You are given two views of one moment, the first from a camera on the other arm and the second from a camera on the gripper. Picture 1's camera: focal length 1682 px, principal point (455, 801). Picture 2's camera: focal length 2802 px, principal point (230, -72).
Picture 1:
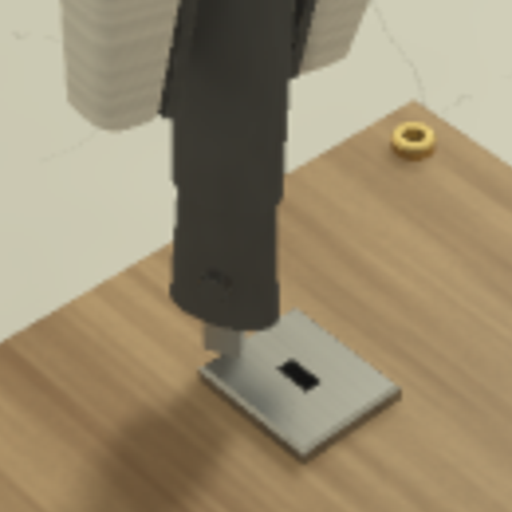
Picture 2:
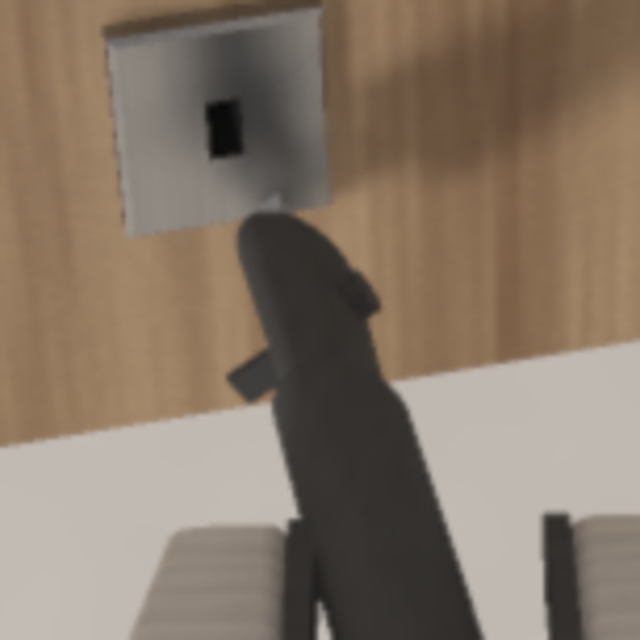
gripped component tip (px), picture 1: (223, 348)
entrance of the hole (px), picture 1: (299, 375)
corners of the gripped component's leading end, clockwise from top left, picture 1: (207, 336), (245, 347), (240, 359), (202, 348)
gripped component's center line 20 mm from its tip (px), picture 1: (227, 177)
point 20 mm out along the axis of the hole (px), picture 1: (293, 196)
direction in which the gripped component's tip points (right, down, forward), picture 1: [-0.14, 0.47, 0.87]
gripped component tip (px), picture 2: (283, 219)
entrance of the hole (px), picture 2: (224, 129)
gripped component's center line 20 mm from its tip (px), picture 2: (346, 430)
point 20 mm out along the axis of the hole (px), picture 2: (291, 363)
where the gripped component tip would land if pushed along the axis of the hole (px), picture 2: (282, 216)
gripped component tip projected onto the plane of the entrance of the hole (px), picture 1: (223, 350)

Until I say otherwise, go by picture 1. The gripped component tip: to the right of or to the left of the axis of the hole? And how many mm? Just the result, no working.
7 mm left

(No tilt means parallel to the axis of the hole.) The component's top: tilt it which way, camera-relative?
Away from the camera.

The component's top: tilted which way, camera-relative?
Toward the camera.

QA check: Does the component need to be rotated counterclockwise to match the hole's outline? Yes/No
No

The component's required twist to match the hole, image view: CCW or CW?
CW

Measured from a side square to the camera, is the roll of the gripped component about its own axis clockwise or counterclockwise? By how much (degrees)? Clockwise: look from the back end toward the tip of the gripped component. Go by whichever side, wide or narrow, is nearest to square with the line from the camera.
Hard to tell from this view: probably between 22° clockwise and 11° counterclockwise. I'd look again from closer, or from another side.

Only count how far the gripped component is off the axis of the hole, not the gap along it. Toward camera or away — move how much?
4 mm toward the camera.

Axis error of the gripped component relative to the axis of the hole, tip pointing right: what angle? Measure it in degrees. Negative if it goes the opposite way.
-4

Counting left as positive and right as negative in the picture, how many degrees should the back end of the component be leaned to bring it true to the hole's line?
4°
